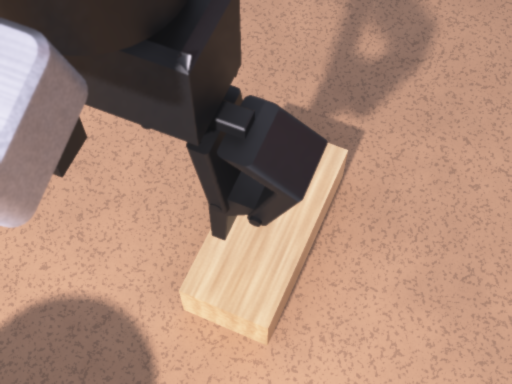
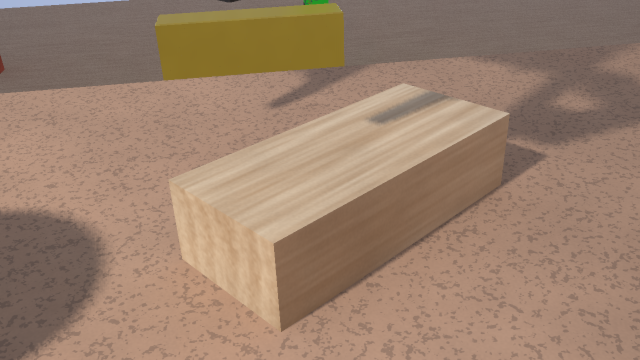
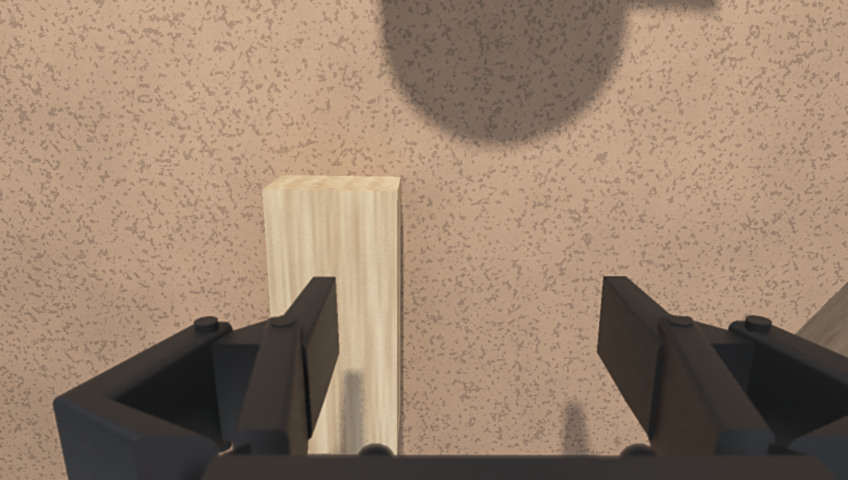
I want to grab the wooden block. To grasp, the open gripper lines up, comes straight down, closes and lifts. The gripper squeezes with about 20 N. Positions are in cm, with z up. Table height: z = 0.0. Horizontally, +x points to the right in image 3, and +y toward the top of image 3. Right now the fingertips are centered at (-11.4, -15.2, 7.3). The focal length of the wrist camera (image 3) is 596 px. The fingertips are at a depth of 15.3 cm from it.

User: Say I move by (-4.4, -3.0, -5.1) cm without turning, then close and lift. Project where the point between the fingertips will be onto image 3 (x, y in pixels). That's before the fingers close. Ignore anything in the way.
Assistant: (334, 333)

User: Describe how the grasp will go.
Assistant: It's held firmly, and lifts cleanly.

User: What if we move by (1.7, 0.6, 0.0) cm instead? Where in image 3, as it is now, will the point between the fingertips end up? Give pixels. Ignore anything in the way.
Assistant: (537, 295)

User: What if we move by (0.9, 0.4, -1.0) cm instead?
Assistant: (499, 285)

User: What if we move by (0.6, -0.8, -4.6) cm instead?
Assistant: (477, 282)
